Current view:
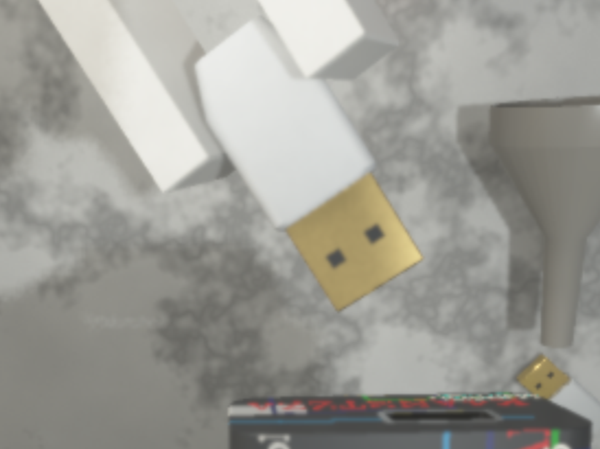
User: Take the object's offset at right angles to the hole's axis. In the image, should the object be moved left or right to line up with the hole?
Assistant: Right

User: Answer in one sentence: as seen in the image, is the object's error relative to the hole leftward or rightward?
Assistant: Its error is leftward.

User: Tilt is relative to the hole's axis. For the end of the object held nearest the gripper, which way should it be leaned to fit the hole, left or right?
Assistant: right

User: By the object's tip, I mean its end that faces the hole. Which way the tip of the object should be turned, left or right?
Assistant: It should be turned to the left.
